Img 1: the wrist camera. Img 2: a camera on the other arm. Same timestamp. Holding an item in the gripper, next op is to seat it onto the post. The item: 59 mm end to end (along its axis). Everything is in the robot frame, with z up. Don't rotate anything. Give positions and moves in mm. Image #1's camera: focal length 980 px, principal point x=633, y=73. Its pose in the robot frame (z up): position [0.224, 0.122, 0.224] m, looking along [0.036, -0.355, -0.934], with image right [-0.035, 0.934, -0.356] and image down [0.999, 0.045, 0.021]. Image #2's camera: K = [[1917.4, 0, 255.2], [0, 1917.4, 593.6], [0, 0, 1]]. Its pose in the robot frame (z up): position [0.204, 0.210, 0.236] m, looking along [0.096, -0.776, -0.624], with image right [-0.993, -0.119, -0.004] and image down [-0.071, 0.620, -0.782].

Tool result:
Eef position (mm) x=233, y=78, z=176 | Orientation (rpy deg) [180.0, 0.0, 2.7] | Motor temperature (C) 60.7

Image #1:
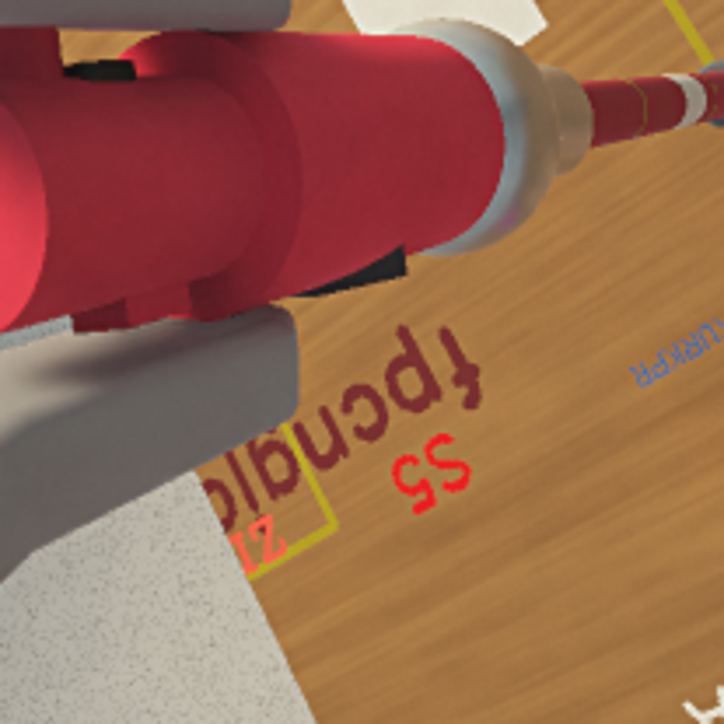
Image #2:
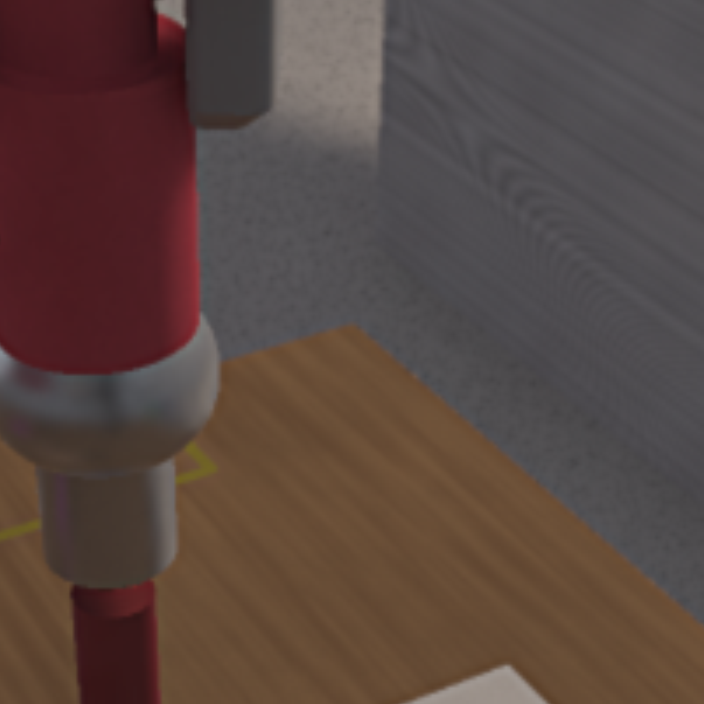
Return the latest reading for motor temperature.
60.7 C

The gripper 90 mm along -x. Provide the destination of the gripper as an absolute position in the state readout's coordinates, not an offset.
x=143, y=78, z=176
